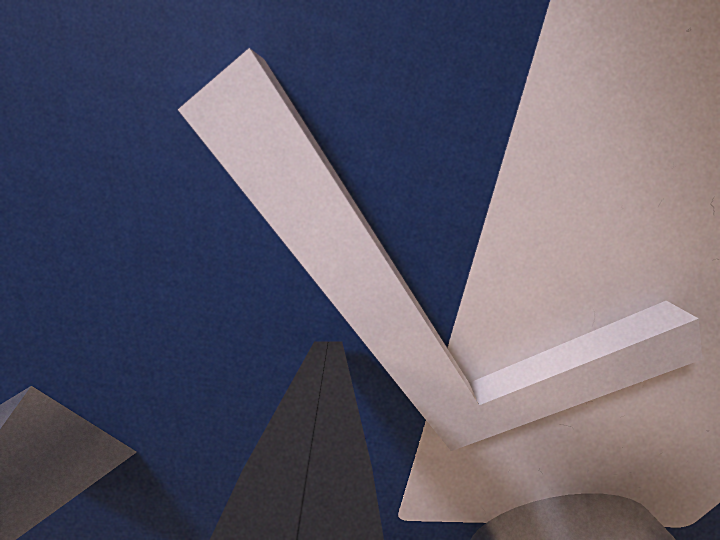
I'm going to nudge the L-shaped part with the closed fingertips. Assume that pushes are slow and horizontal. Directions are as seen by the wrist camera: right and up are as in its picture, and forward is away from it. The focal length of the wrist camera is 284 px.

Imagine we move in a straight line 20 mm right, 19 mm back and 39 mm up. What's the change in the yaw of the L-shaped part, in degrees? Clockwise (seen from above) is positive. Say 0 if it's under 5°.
19

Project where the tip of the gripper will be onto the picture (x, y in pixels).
(384, 244)

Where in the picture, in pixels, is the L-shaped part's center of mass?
(454, 333)
